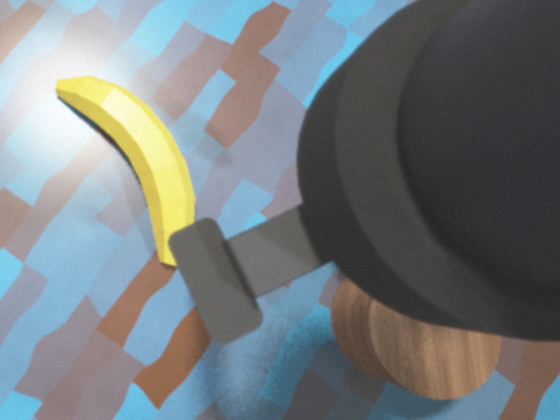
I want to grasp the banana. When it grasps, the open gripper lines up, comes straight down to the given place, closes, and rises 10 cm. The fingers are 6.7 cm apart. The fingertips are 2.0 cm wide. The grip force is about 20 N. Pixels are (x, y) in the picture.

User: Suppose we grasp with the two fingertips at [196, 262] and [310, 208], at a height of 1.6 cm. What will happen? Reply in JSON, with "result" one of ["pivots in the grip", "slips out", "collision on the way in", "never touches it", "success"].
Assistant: {"result": "never touches it"}
